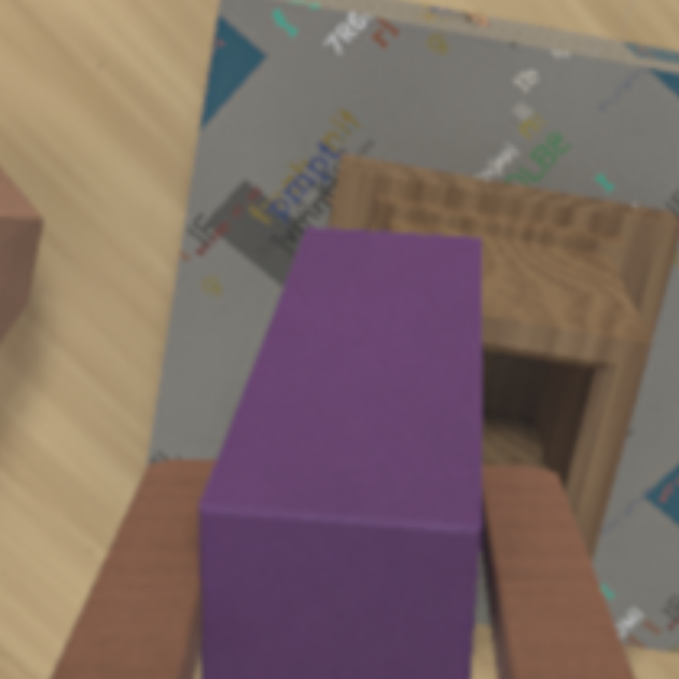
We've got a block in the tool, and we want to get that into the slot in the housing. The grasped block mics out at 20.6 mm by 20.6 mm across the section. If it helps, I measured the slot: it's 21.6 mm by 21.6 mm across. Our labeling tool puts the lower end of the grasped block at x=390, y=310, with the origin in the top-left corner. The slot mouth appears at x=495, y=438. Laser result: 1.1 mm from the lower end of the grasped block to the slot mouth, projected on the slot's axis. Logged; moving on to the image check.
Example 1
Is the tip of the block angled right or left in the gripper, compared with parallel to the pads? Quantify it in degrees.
5 deg right
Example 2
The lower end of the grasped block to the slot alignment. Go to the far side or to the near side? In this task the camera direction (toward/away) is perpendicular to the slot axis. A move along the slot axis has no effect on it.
far side
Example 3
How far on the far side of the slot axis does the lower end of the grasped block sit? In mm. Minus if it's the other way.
-19.5
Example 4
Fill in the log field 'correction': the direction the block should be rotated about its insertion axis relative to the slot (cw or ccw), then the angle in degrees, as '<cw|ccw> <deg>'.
cw 9
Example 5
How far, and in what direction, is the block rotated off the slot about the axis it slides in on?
9 degrees counterclockwise
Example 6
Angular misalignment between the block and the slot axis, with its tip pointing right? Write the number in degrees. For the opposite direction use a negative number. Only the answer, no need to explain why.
5
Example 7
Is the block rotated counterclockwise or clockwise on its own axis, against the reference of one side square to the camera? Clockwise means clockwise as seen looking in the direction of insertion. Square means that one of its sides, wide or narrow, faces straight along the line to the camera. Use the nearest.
counterclockwise
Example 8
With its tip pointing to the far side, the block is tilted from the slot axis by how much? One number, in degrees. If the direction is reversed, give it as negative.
1
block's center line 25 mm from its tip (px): x=371, y=426
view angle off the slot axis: 33 deg
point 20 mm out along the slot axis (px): x=514, y=543
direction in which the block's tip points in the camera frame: [0.07, -0.25, 0.97]
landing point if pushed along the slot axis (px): x=390, y=306
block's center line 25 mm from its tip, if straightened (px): x=394, y=427
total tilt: 5 deg
